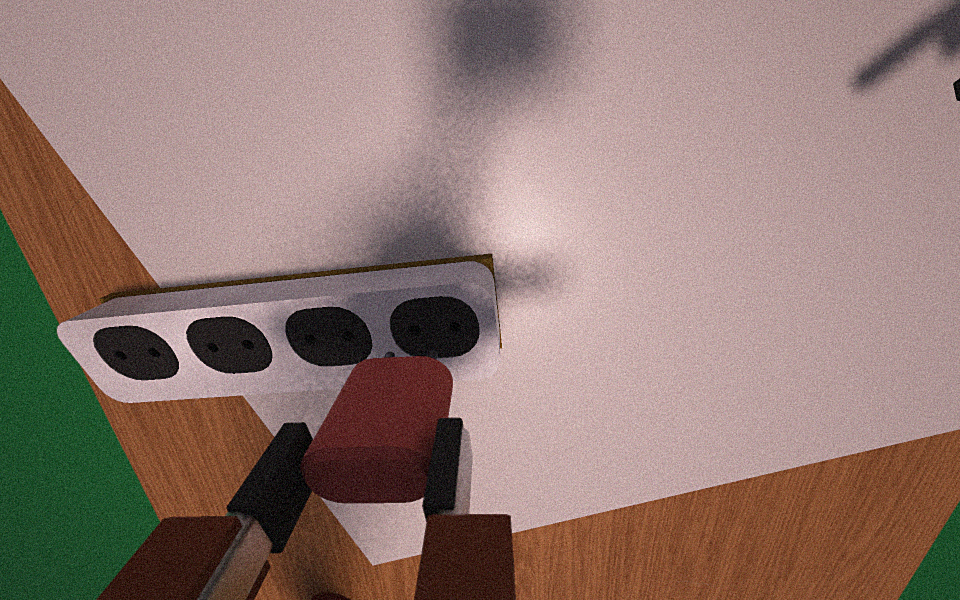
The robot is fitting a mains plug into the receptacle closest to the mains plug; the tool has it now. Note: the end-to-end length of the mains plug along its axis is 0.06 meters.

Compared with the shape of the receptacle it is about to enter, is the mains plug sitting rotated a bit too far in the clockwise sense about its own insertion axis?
Yes
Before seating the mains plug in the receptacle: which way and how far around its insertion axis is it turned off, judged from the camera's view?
clockwise 2°
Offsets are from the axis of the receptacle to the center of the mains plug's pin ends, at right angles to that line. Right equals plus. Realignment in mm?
6.3 mm
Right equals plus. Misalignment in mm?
-6.3 mm
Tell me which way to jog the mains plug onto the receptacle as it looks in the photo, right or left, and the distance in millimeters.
Right, 6.3 millimeters
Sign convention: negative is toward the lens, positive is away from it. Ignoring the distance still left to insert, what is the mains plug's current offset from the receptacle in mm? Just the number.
7.5
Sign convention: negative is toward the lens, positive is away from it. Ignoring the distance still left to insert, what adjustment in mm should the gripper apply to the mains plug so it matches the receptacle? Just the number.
-7.5
